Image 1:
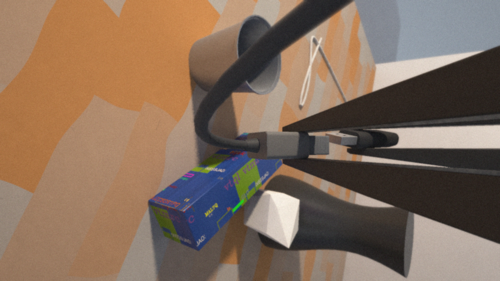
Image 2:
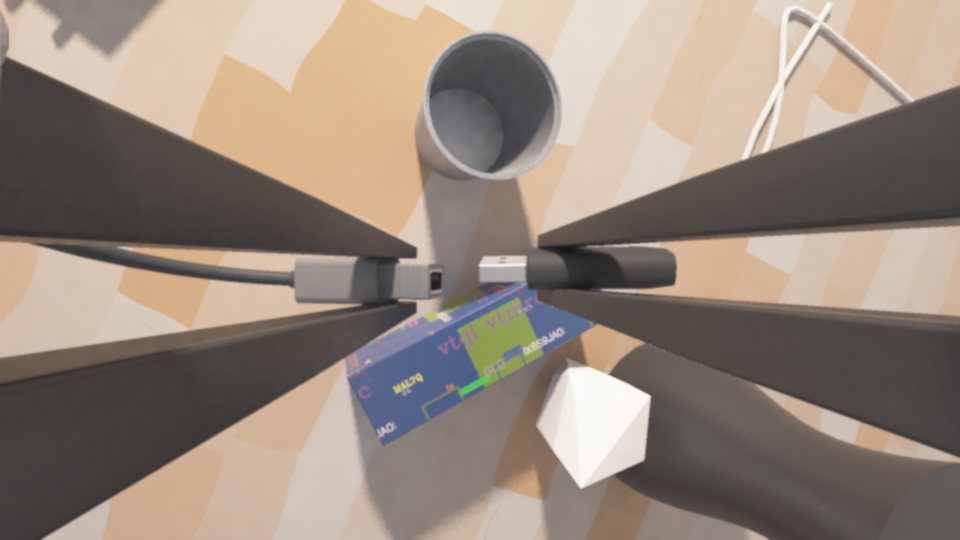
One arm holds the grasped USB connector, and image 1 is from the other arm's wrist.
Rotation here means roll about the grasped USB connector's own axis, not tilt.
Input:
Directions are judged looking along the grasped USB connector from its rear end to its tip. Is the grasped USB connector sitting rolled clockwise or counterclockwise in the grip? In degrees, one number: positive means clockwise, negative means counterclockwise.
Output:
-12

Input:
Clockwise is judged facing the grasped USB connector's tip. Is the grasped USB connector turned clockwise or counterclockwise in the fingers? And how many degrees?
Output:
12 degrees clockwise

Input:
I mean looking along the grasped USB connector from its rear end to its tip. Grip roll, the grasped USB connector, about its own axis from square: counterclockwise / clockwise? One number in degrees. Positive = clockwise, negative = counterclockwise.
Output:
-12

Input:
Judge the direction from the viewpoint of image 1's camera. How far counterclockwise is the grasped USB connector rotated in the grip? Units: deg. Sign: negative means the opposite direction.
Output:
-12
